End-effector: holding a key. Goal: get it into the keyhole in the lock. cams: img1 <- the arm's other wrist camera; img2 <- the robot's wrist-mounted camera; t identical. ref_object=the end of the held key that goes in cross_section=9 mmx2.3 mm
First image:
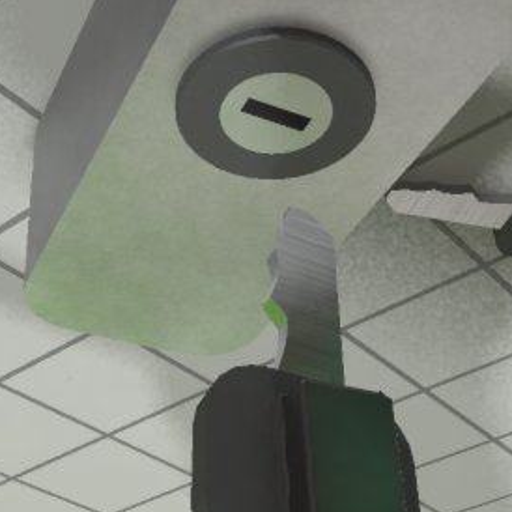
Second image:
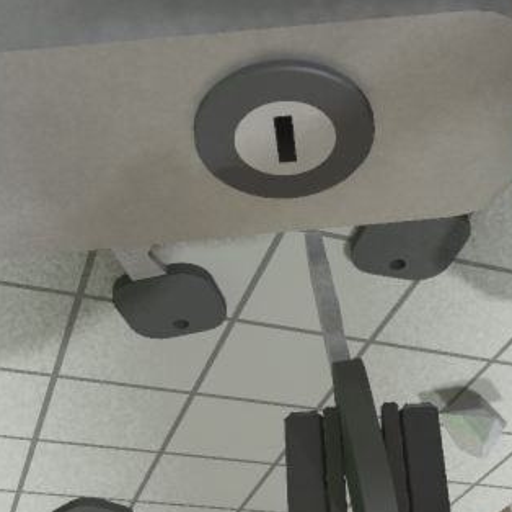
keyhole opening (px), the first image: (276, 114)
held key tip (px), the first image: (295, 215)
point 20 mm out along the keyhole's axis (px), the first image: (285, 234)
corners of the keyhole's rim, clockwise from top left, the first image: (248, 97), (312, 118), (302, 131), (239, 111)
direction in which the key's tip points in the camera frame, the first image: [-0.03, -0.79, 0.61]
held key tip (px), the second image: (312, 239)
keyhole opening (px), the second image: (285, 139)
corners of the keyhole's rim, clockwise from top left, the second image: (272, 116), (292, 114), (297, 161), (279, 162)
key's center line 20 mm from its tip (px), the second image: (338, 353)
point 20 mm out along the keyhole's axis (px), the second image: (293, 247)
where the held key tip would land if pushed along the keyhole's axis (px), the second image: (303, 138)
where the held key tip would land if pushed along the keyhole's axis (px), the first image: (286, 101)
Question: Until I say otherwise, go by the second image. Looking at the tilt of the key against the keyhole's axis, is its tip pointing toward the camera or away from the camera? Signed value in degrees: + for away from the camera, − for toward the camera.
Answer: +4.8
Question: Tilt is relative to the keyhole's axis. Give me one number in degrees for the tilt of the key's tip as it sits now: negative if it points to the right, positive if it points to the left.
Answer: +5.4°
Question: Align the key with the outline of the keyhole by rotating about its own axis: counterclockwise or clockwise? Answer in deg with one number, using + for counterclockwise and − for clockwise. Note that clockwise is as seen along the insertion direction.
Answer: 0.0
